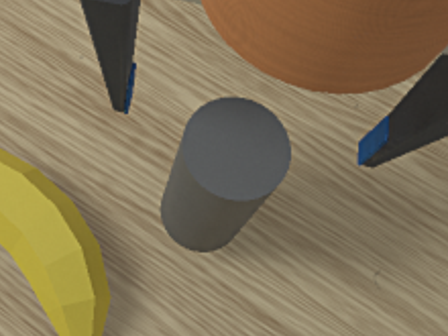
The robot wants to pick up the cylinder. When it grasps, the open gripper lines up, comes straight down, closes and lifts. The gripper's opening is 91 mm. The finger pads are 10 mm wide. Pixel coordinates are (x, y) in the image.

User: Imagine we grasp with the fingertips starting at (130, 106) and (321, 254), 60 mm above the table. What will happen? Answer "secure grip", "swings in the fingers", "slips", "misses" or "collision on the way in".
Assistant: secure grip
